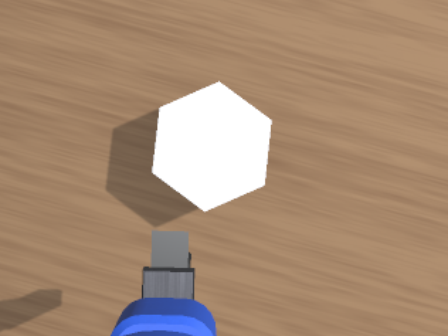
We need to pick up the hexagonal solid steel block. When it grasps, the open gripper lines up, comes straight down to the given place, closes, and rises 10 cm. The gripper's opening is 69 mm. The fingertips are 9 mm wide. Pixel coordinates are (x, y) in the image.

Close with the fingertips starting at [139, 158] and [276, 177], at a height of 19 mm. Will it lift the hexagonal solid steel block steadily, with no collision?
Yes.
